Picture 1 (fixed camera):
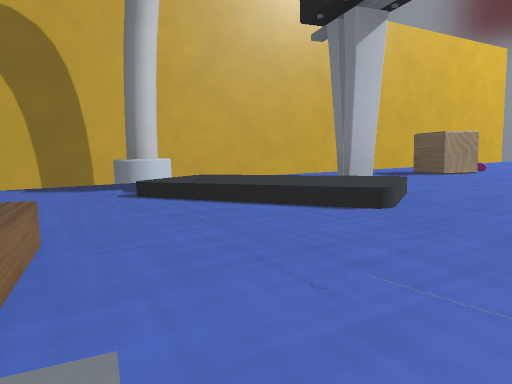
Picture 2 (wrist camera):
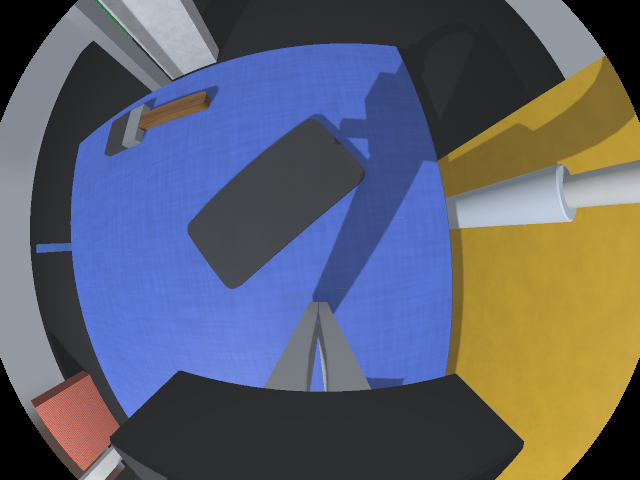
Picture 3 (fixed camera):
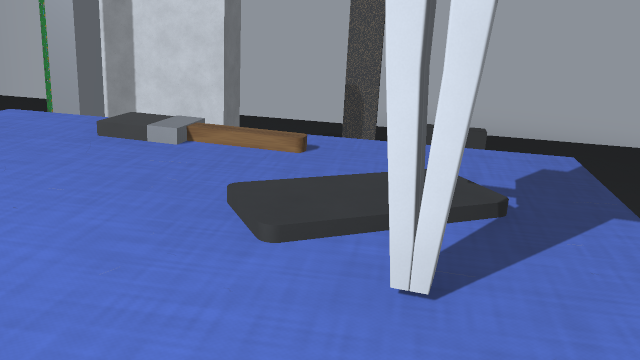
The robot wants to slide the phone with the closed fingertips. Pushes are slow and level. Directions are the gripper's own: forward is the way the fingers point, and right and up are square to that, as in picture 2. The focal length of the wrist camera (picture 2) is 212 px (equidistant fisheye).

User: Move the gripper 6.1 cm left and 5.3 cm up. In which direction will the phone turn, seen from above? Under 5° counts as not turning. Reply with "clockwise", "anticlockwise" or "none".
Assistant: clockwise
